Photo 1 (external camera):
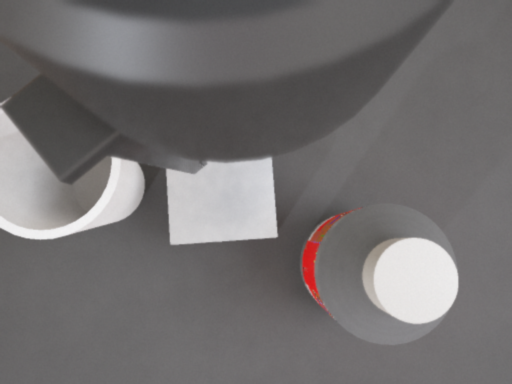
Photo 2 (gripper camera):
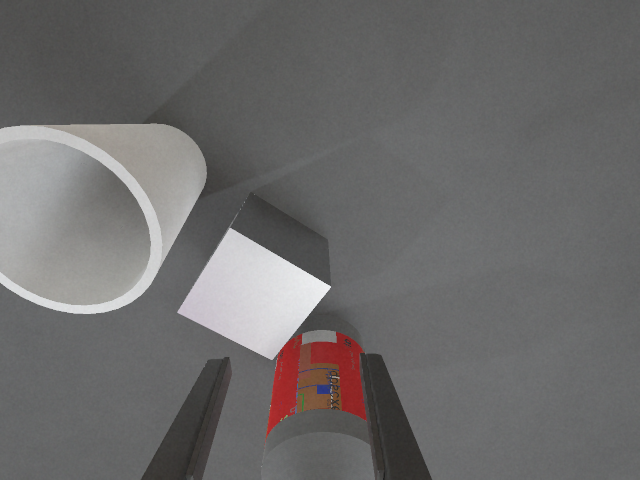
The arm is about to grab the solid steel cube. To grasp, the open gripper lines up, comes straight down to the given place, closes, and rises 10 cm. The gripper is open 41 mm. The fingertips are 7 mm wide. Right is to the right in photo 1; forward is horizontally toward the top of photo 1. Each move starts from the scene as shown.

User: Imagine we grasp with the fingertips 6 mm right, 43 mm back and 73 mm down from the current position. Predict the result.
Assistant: It slips out as the fingers close.

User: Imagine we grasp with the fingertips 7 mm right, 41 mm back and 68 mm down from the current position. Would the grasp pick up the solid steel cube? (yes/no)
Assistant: no
